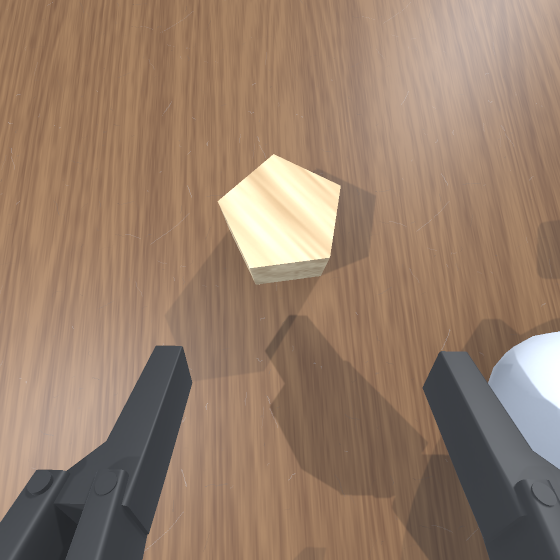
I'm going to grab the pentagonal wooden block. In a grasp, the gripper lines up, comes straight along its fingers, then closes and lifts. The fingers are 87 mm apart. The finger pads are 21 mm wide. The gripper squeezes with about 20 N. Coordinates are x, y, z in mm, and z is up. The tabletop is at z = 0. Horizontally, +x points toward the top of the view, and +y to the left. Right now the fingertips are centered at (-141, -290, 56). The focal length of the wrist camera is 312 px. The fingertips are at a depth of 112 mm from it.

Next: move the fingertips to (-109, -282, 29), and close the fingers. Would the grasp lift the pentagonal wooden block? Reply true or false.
false

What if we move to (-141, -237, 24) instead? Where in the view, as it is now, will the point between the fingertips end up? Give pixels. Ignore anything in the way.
(186, 365)

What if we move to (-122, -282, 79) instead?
(286, 306)

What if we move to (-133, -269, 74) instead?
(243, 344)

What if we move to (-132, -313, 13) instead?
(346, 344)

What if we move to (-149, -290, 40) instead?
(305, 385)
